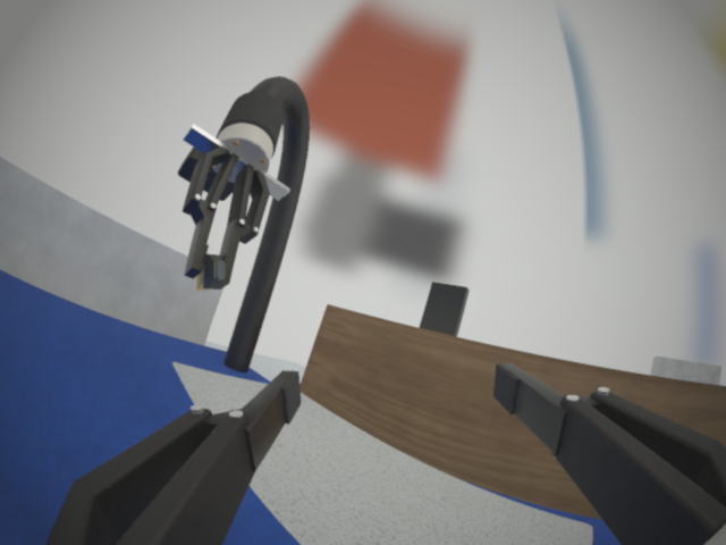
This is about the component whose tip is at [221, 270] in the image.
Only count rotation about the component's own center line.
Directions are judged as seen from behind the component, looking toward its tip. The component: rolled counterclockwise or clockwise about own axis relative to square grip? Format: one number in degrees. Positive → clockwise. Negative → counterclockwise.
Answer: 18
